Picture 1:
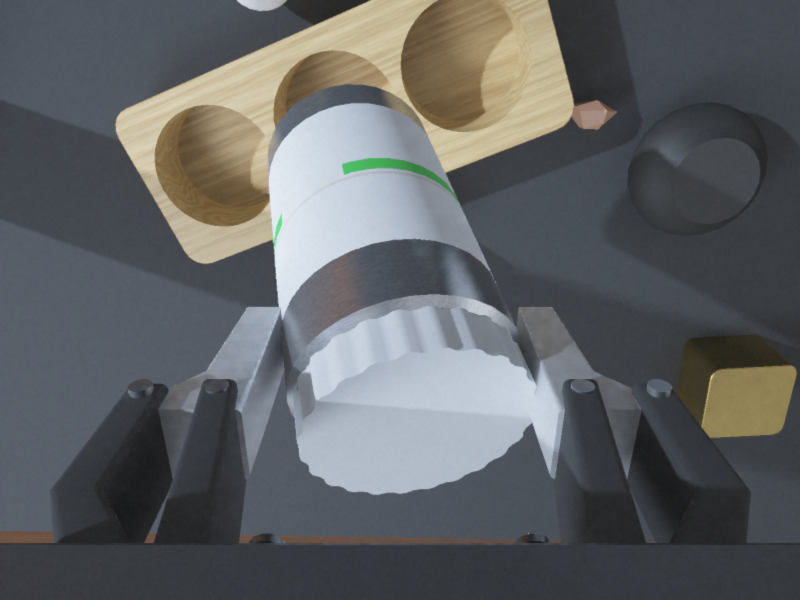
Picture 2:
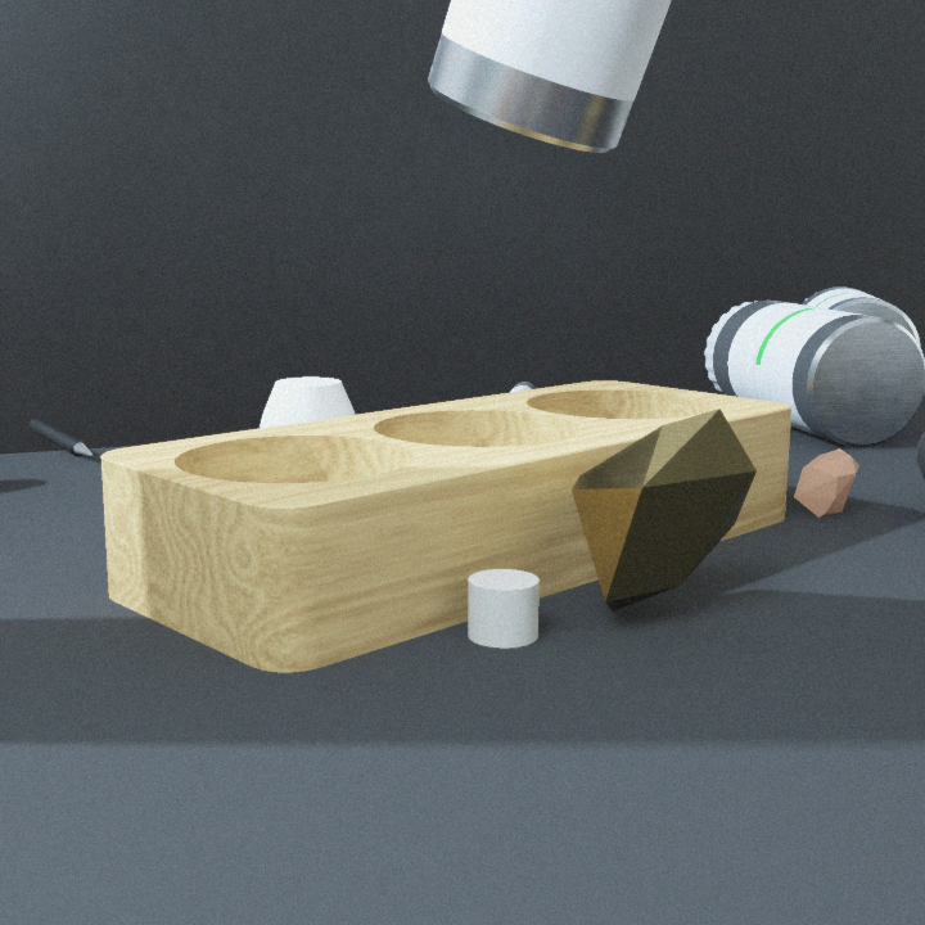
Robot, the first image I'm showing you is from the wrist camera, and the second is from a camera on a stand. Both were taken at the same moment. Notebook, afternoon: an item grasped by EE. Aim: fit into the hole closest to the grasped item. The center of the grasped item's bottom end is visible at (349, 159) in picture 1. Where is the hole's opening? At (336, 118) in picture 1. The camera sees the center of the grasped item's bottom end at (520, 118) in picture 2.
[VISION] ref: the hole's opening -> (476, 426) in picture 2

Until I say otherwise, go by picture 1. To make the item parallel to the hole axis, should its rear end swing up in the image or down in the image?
Up
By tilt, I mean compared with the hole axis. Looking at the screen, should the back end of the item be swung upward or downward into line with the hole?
upward
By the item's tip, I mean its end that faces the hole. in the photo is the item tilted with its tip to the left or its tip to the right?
left
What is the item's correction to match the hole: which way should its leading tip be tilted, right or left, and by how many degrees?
Right, 11 degrees
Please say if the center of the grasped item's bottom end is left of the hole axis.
No
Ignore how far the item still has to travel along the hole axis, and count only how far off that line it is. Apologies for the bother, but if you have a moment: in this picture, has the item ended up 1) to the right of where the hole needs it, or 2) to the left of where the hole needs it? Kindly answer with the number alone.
1
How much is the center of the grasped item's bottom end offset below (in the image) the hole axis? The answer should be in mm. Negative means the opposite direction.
0.3
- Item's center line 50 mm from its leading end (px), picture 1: (371, 244)
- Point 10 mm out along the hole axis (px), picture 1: (334, 121)
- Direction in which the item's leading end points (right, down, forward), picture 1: [-0.20, -0.69, 0.70]
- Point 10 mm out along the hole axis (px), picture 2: (477, 394)
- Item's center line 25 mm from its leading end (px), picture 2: (549, 33)
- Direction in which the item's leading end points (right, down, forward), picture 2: [-0.31, 0.86, 0.40]
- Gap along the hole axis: 91.6 mm
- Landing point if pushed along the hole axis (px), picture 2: (516, 424)
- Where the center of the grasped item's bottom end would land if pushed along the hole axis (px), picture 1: (363, 119)
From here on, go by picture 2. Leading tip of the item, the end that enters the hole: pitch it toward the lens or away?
Toward the lens
